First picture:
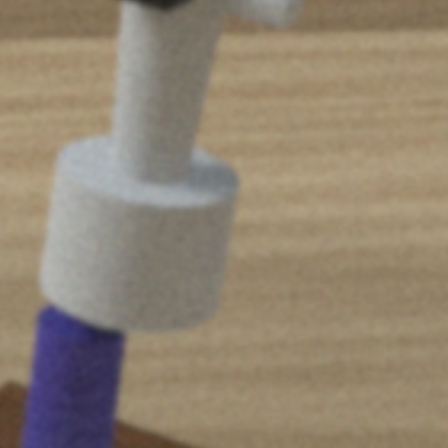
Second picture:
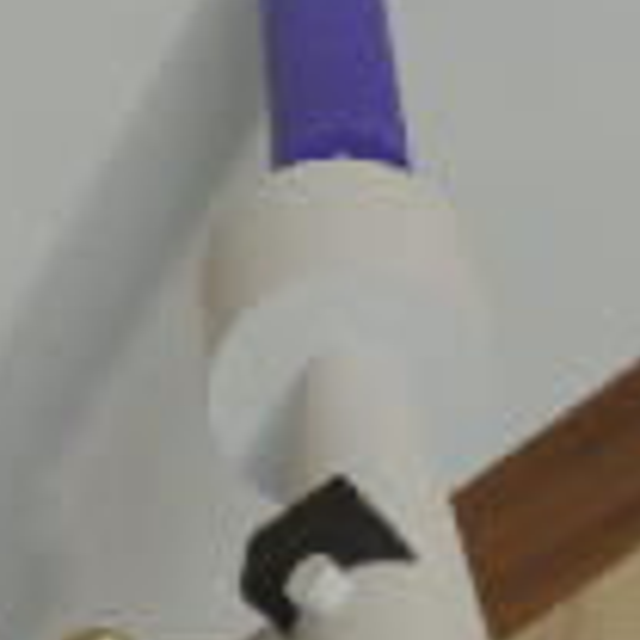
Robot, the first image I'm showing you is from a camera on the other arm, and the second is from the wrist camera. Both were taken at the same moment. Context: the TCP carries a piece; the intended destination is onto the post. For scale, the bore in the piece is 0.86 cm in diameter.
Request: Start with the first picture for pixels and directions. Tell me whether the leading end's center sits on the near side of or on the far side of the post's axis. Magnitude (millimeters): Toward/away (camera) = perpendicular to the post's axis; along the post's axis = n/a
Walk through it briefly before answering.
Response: The first picture: leading end at (128, 295), post at (82, 321)
The second picture: leading end at (337, 276), post at (344, 195)
Let g be the gap along the axis, d the offset away from the first picture's camera, and s the offset to the right in the first picture
s ≈ 3.7 mm
In the first picture it looks 2.7 mm out along the axis: 0.89 g + 0.45 d = 2.7
In the second picture it looks -0.9 mm across the axis (right is positive): 0.86 d - 0.5 s = -0.9
Solving: g = 2.5 mm, d = 1.1 mm
Answer: 1.1 mm to the far side

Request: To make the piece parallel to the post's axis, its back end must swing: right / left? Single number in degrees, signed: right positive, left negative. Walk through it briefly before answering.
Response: Leading end at (128, 295)
20 mm back along its center line: (162, 80)
If it were straight, that would be at (157, 82)
The difference has a component of 4.9 px right
At about 11.99 px/mm, that's 4.9 / 11.99 = 0.4 mm
Its back end leans asin(0.4 / 20) = 1° that way, so its leading end points left
Answer: -1

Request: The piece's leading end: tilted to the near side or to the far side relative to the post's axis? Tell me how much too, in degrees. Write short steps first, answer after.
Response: If it were straight, the piece would be seen about 64° from end-on
It's seen about 66° from end-on
Its back end leans 66 - 64 = 2° to the far side, so its leading end points to the near side
Answer: 2 degrees to the near side
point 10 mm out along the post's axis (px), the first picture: (95, 217)
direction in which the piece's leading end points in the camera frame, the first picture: [-0.08, 0.89, 0.45]
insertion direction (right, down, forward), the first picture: [-0.06, 0.88, 0.48]
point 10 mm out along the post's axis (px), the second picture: (354, 285)
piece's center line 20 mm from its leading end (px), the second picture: (367, 488)
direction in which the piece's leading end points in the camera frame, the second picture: [0.03, -0.35, 0.93]
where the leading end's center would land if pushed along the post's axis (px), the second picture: (335, 254)
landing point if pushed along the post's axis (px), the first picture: (125, 320)

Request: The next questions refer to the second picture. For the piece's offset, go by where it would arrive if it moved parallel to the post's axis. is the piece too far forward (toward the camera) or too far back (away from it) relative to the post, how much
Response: too far back, 3.8 mm

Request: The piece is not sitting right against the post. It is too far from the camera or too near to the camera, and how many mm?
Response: Too far from the camera, by 3.8 mm.

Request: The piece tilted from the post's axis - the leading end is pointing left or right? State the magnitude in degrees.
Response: 1 degree left
